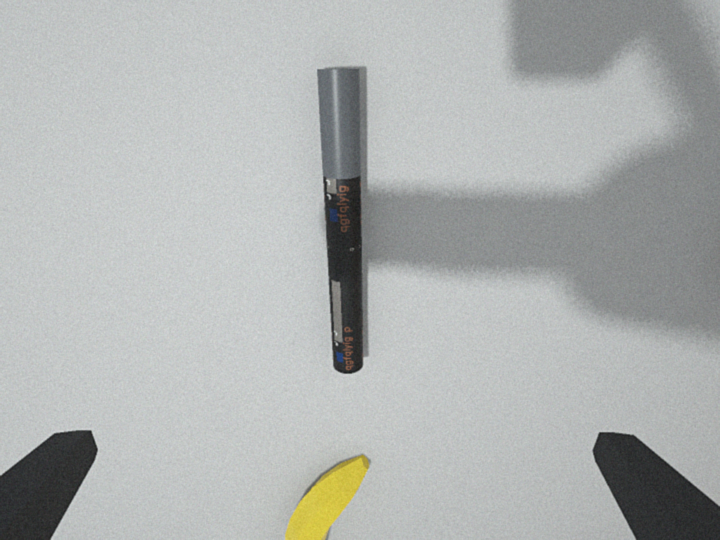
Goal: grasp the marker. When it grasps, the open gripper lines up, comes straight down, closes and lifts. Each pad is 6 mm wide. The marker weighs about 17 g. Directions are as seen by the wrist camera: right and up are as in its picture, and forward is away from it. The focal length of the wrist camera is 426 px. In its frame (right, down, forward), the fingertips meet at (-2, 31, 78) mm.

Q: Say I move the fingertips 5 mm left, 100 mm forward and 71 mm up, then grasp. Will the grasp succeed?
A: Yes
